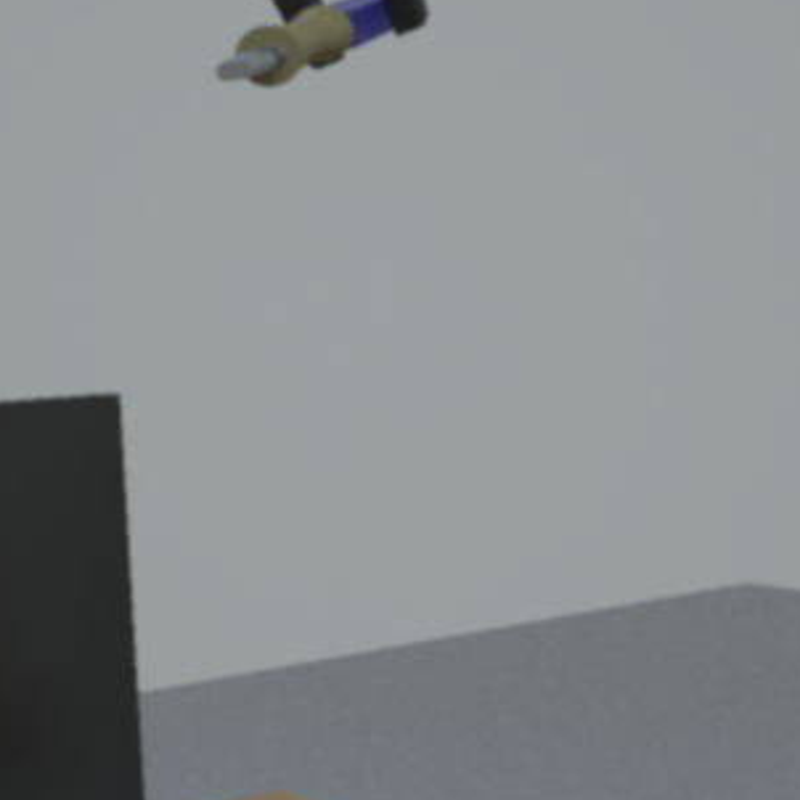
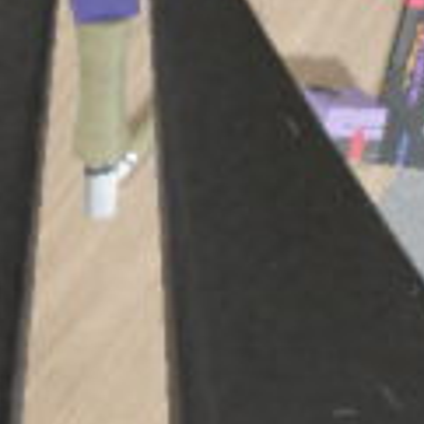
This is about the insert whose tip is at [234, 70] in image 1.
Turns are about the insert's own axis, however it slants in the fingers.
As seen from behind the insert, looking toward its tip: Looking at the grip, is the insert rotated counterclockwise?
Yes

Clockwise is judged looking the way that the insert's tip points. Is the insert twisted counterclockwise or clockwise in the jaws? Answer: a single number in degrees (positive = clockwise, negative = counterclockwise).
-15

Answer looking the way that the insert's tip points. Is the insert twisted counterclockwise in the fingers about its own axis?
Yes
